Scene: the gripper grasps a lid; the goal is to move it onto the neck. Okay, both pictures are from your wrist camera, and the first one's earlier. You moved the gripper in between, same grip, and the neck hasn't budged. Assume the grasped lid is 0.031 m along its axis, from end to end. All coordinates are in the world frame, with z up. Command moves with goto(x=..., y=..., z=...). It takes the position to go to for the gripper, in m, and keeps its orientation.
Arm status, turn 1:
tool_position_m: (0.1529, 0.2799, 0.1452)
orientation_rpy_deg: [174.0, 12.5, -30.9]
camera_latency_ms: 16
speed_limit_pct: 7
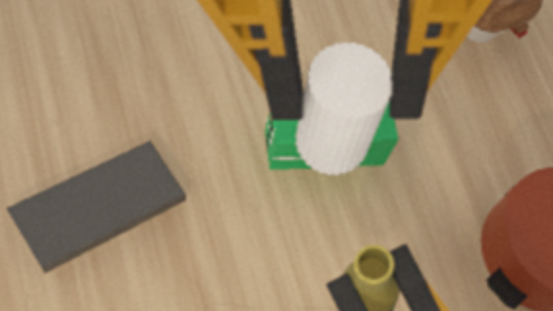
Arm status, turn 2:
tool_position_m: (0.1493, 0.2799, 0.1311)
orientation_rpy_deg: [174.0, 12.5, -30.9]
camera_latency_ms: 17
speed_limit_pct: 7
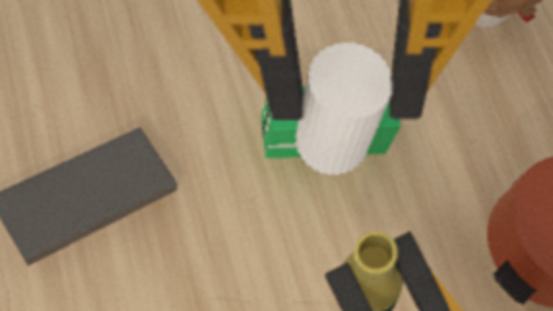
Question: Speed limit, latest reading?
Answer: 7%
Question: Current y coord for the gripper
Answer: 0.2799
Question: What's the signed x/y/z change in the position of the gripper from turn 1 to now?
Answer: (-0.0036, 0.0000, -0.0141)
